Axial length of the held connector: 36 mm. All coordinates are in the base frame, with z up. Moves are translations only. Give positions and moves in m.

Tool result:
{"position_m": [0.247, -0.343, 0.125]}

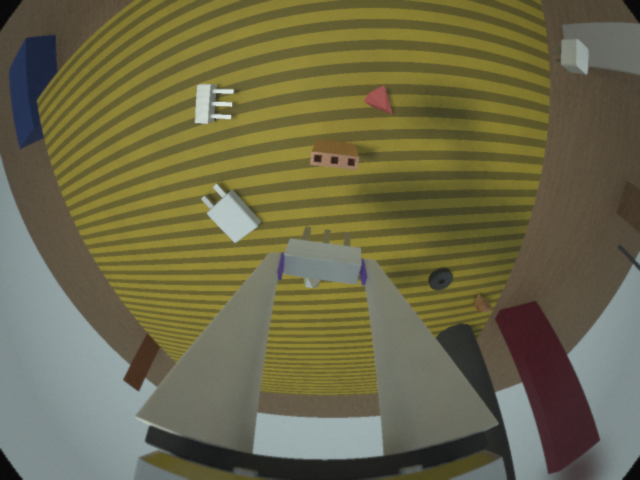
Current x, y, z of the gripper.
[0.247, -0.343, 0.125]
